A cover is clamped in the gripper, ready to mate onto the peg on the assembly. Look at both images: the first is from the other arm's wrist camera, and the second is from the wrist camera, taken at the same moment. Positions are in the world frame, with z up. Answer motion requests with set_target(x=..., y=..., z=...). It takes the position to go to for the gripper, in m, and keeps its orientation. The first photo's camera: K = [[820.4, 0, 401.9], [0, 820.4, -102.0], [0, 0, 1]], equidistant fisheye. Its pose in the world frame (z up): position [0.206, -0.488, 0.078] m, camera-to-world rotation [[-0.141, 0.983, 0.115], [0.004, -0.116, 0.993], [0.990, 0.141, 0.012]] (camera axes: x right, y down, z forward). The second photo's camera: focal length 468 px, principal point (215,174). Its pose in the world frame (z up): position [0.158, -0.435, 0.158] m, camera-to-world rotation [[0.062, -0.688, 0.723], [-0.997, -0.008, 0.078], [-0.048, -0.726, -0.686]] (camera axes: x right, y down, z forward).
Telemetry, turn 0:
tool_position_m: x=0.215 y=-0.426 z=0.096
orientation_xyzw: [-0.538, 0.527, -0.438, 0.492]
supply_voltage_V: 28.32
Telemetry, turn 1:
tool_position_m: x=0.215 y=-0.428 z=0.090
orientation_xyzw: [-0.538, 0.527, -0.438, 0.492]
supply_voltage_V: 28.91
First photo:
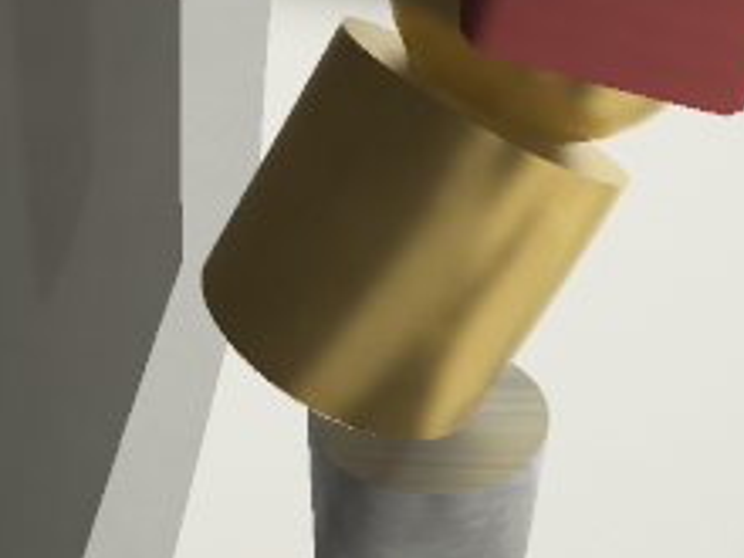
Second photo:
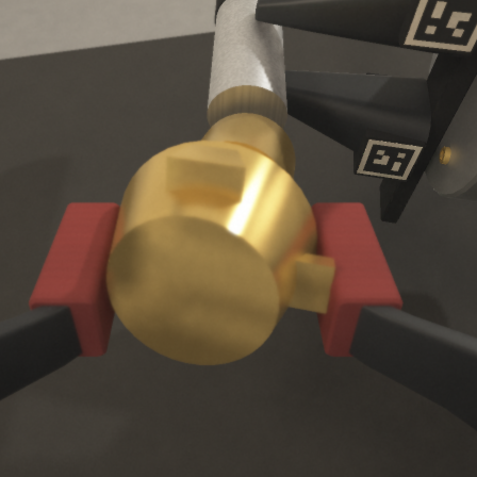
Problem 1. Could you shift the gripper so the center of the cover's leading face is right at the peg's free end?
set_target(x=0.222, y=-0.428, z=0.098)
